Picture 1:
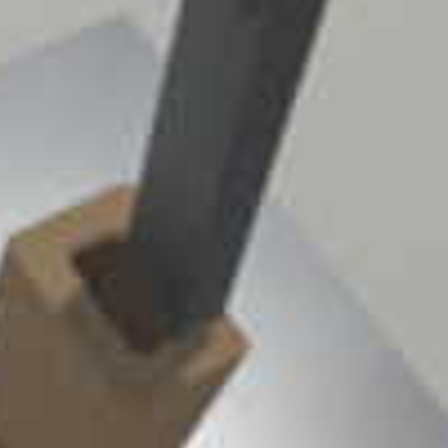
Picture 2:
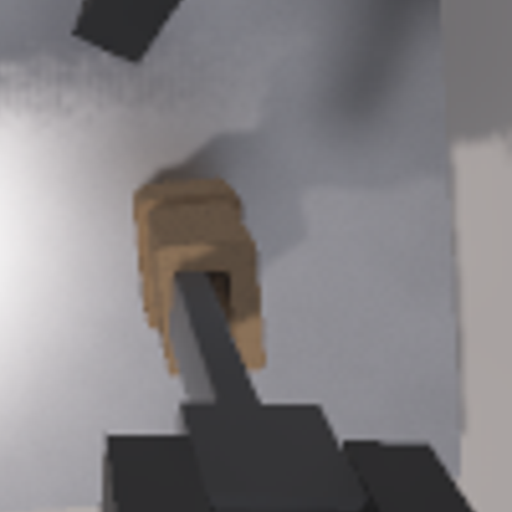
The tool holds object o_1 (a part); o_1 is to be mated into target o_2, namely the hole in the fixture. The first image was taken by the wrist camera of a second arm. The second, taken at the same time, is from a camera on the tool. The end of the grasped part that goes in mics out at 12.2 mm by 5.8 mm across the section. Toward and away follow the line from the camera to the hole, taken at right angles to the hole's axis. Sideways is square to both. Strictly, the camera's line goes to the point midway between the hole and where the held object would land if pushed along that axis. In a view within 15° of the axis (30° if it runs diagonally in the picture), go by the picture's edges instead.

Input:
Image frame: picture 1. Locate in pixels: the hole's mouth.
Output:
(127, 290)

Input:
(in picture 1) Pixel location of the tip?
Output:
(172, 281)

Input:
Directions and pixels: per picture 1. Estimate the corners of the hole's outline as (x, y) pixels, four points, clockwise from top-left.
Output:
(66, 253), (118, 229), (190, 328), (138, 355)

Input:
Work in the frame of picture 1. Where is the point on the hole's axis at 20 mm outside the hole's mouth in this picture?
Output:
(178, 186)

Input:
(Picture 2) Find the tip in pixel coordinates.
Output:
(187, 304)

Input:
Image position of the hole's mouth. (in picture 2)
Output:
(211, 309)

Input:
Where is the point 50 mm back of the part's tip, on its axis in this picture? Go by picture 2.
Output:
(242, 462)

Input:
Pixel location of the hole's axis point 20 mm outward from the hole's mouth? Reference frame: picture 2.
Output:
(226, 348)

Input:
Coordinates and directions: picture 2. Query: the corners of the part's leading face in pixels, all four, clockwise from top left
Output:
(175, 273), (204, 273), (199, 335), (171, 334)

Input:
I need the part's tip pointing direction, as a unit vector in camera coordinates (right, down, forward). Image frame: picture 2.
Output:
[0.02, -0.31, 0.95]

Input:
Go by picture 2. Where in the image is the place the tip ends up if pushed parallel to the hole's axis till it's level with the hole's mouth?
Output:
(186, 301)

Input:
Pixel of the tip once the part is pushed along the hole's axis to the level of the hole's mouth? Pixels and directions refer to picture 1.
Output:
(168, 289)

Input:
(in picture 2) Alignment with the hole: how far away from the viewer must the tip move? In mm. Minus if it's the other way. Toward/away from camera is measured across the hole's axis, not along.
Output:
+2.7

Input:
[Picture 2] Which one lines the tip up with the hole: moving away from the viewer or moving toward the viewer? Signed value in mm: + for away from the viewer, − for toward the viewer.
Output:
+2.7

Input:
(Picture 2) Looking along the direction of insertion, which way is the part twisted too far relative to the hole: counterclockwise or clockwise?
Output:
clockwise

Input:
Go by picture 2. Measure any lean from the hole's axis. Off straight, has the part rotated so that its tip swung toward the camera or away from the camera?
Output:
Toward the camera

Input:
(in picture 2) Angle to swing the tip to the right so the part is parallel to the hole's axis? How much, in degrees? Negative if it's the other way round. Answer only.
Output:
+0.3
